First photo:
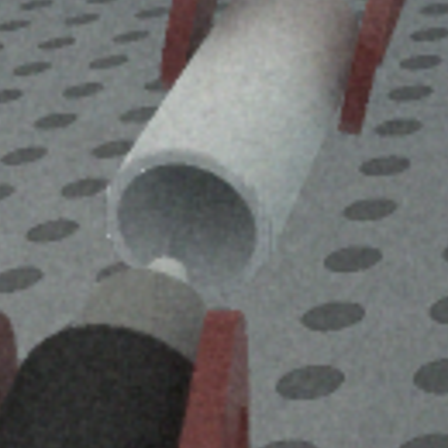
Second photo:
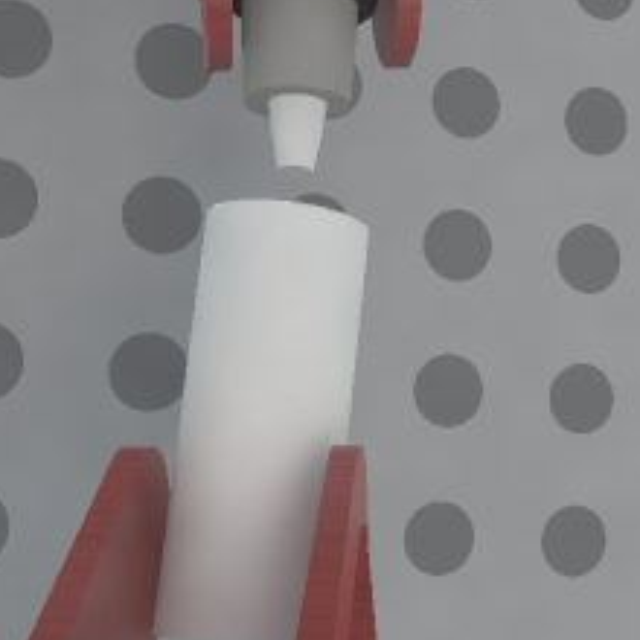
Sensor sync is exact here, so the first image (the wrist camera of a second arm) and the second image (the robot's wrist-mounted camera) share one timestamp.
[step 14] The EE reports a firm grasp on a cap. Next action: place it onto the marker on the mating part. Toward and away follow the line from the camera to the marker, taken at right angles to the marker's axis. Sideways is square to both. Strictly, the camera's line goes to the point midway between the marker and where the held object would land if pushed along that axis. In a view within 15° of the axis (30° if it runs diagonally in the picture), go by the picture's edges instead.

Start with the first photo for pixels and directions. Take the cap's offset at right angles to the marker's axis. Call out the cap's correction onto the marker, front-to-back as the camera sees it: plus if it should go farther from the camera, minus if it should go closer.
+1.6 mm
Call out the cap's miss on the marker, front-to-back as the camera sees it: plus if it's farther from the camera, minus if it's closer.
-1.6 mm
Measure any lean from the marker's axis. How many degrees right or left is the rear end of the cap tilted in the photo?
5° right.
